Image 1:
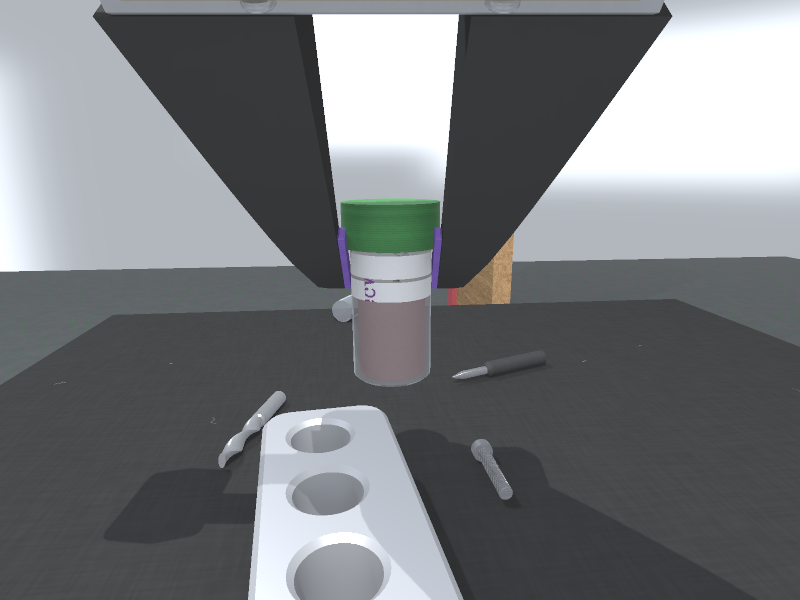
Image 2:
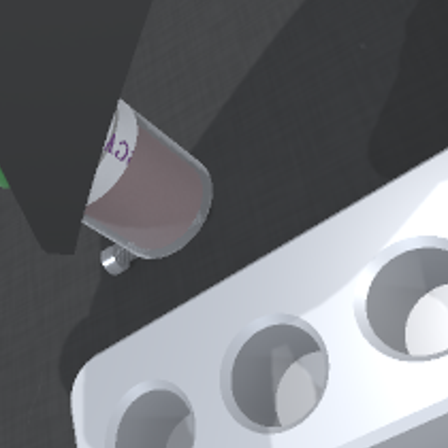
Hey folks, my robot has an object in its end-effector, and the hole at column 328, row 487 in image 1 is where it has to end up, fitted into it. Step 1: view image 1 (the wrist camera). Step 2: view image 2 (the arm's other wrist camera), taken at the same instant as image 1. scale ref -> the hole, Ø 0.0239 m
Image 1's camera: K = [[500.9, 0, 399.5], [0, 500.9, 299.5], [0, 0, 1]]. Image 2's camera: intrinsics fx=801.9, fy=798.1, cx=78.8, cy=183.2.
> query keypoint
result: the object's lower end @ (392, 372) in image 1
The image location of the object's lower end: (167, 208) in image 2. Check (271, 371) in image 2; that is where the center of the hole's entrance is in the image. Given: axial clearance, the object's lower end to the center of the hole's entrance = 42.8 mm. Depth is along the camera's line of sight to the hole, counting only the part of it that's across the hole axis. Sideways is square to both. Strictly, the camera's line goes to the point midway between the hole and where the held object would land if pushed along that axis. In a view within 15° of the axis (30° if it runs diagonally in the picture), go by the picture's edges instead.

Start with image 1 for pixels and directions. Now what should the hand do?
Shift the object 21 mm to the left and 5 mm away from the viewer. Then guide it straight in.
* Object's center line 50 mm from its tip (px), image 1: (390, 207)
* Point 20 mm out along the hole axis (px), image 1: (325, 434)
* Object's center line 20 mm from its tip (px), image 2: (105, 165)
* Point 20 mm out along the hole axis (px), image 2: (223, 344)
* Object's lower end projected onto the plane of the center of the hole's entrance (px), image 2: (273, 282)
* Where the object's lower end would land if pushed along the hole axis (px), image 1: (392, 493)
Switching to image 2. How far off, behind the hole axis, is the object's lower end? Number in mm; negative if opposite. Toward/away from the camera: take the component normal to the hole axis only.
+13
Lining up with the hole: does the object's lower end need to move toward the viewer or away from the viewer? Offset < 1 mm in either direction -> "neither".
Toward
